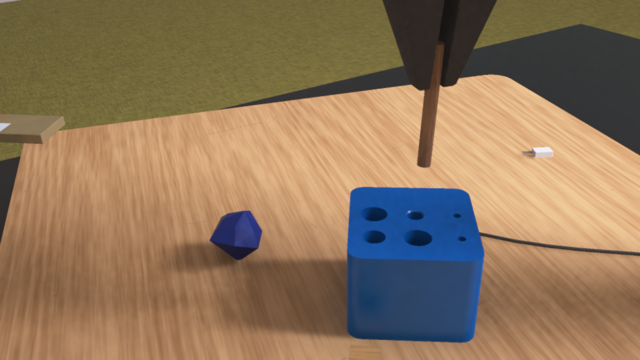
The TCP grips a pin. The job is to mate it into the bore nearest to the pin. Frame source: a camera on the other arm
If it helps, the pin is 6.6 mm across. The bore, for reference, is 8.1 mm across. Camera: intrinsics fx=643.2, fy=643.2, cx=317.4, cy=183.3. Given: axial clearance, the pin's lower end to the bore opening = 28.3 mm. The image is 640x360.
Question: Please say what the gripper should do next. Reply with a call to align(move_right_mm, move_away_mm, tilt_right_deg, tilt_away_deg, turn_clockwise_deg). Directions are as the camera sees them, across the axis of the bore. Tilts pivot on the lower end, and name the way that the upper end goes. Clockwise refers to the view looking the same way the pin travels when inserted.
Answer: align(-2.7, -0.7, -2, -1, 0)
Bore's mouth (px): [415, 214]
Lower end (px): [423, 164]
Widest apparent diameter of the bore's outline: 16 px
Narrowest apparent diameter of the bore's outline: 8 px
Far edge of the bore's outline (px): [415, 210]
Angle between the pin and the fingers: 3°
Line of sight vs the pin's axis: 64°
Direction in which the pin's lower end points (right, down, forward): [-0.02, 0.88, 0.47]
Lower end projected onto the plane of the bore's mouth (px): [420, 214]
